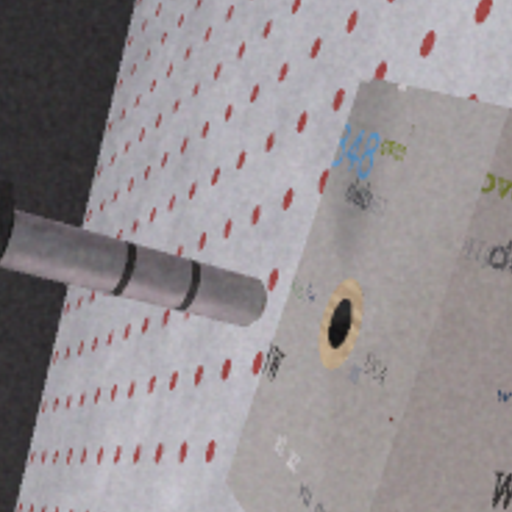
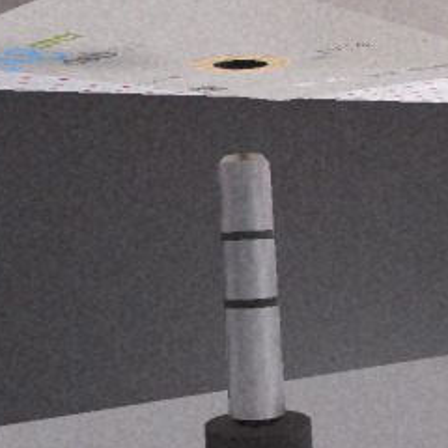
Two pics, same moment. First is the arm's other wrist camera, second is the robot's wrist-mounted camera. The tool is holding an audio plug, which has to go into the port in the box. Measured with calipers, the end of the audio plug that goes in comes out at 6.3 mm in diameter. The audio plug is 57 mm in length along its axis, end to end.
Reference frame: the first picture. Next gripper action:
Swing the audio plug's back end 5.2 deg away from the viewer, pivoting on its tip. Then guide it straight in.
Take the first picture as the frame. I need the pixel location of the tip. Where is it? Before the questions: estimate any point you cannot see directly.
[258, 304]
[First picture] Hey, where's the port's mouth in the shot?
[340, 323]
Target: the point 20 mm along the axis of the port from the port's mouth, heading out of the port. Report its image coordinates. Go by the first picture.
[187, 288]
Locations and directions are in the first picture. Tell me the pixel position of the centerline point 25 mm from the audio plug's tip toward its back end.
[44, 248]
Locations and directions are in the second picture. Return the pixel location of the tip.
[242, 156]
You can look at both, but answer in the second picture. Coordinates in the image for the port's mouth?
[240, 64]
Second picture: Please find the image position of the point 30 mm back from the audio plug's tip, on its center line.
[257, 422]
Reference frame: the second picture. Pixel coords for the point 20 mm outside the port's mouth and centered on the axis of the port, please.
[244, 229]
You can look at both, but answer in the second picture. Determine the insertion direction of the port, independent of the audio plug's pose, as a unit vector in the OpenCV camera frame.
[-0.03, -0.99, 0.11]
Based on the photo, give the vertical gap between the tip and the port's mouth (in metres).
0.011 m
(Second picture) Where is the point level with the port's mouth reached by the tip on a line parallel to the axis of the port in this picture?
[240, 64]
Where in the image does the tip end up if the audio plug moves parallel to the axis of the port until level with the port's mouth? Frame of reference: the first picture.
[340, 323]
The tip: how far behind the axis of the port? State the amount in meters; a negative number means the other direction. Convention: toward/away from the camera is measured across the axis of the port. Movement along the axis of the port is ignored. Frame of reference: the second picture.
0.000
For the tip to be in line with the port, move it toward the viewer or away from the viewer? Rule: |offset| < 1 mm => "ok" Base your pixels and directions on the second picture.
ok
